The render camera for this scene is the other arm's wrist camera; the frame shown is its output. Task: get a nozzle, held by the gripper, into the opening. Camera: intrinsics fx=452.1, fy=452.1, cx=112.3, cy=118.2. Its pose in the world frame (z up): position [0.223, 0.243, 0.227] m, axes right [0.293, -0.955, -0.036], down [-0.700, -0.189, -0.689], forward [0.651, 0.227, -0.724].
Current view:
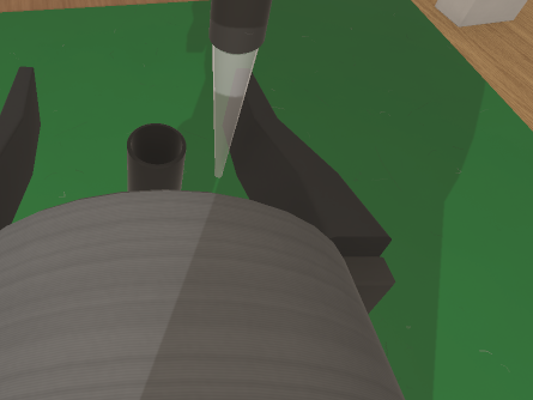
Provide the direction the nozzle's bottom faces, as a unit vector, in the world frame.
[0.08, -0.05, -1.00]
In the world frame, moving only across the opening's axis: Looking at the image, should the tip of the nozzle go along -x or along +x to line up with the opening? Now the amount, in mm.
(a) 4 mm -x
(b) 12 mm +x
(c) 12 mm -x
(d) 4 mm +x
b
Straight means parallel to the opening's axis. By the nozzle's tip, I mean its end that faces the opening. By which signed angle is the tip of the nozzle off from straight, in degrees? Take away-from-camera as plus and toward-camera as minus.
+4.4°
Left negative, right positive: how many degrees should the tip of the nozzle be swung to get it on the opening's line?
-3.3°
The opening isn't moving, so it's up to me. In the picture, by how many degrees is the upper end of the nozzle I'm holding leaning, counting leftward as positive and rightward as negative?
3.3°
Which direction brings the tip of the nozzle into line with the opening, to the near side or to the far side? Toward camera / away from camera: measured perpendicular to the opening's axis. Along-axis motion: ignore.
Far side
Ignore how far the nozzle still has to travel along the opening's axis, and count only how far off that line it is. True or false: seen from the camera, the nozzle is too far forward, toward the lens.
True
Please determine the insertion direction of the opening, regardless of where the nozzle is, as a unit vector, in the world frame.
[0.00, 0.00, -1.00]
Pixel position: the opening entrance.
(156, 144)
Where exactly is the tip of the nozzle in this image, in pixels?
(218, 175)
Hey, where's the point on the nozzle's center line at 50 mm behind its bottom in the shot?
(235, 42)
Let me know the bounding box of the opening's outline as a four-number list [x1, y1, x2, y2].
[130, 125, 182, 164]
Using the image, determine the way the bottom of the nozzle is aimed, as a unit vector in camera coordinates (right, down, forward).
[0.11, 0.64, 0.76]
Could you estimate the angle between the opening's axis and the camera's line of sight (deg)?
40.4°
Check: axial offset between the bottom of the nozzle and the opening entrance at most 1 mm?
No
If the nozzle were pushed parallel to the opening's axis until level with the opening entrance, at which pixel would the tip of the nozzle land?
(215, 187)
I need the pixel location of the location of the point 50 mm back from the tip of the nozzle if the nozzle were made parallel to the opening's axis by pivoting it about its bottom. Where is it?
(250, 32)
